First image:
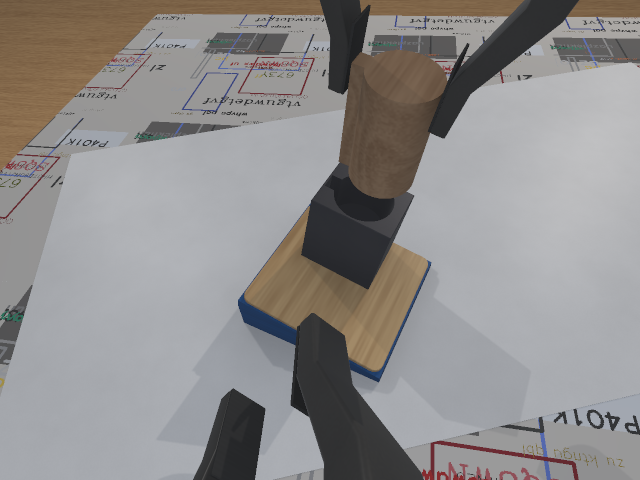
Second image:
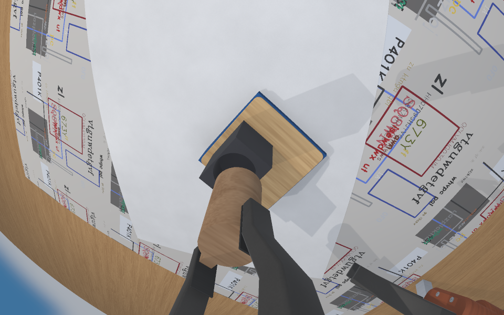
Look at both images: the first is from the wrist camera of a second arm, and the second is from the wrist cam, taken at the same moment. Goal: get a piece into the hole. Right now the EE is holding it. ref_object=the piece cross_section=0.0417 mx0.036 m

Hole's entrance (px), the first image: (364, 197)
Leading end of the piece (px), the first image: (381, 172)
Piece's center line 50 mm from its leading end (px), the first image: (399, 98)
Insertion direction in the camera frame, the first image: [-0.14, 0.59, 0.80]
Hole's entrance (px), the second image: (234, 173)
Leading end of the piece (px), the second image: (238, 187)
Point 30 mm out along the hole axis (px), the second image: (228, 190)
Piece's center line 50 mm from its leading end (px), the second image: (230, 232)
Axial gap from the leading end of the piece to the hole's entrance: 28.1 mm
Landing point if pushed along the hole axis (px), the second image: (242, 172)
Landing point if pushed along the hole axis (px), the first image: (369, 206)

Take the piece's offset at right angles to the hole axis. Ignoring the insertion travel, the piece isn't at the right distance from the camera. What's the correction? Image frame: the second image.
Move it farther from the camera.

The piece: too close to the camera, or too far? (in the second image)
Too close

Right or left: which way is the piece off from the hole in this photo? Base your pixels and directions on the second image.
It's off to the right.

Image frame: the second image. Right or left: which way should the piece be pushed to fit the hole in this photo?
It should be pushed to the left.

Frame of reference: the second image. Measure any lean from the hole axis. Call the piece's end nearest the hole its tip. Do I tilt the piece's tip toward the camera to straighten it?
No.

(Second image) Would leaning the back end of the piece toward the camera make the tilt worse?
No
